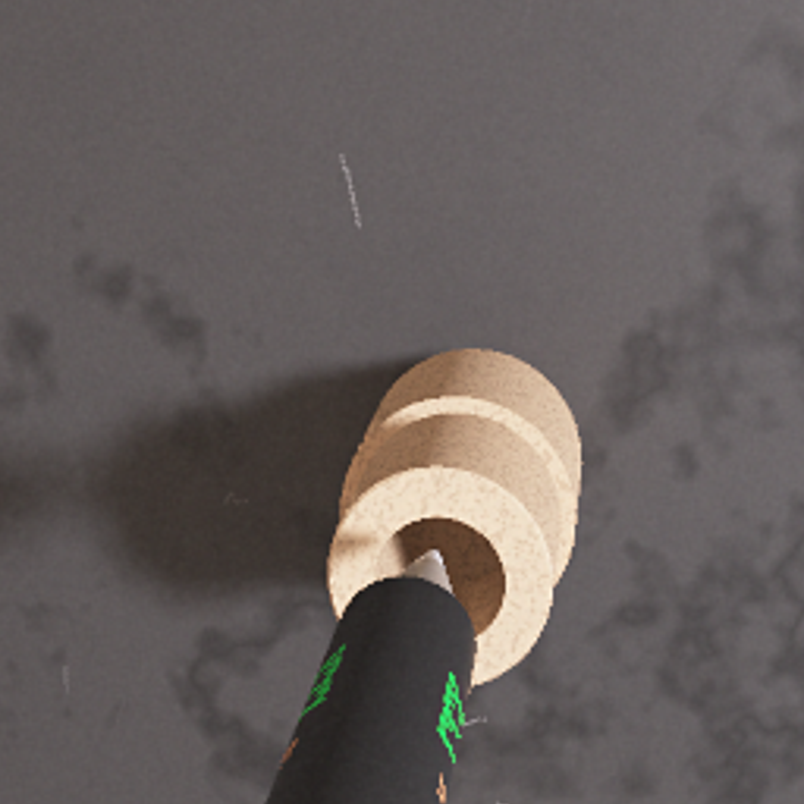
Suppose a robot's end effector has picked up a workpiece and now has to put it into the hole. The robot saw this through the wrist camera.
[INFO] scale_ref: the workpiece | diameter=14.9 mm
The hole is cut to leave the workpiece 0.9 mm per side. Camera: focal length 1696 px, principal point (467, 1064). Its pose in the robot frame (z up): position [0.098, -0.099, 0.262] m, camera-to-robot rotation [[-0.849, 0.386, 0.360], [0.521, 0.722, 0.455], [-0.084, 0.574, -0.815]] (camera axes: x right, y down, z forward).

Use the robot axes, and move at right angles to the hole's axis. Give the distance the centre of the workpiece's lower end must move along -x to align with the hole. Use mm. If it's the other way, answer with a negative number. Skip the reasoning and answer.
-4
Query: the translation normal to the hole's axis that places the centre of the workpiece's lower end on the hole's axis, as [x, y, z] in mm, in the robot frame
[3.9, 5.7, 0.0]
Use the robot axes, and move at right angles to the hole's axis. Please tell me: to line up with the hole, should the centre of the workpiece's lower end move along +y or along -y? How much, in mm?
+y, 6 mm
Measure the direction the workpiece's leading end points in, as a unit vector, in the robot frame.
[0.00, 0.00, -1.00]
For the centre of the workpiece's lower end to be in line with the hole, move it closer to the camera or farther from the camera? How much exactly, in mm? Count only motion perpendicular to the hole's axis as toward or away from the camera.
farther, 7 mm
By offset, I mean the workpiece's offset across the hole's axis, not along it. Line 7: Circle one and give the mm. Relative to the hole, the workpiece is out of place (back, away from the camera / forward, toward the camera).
Forward, toward the camera, 7 mm
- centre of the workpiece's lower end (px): (433, 555)
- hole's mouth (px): (439, 583)
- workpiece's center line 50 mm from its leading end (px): (380, 729)
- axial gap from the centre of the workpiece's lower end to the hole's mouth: 10 mm
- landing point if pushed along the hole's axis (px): (441, 529)
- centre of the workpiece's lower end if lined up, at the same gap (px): (431, 611)
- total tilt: 0°
